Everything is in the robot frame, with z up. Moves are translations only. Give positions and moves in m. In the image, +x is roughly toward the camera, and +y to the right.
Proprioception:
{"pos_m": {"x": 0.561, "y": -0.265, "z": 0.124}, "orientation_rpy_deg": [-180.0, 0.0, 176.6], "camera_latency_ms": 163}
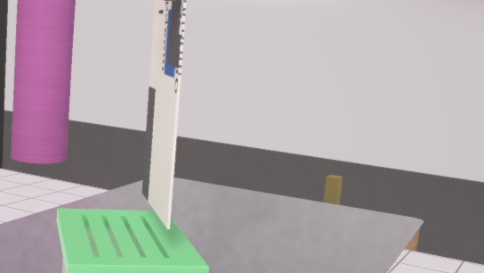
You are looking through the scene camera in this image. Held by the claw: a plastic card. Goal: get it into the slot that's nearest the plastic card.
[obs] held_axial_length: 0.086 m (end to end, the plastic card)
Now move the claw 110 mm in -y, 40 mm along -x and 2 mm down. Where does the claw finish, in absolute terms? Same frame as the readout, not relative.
{"x": 0.521, "y": -0.375, "z": 0.122}
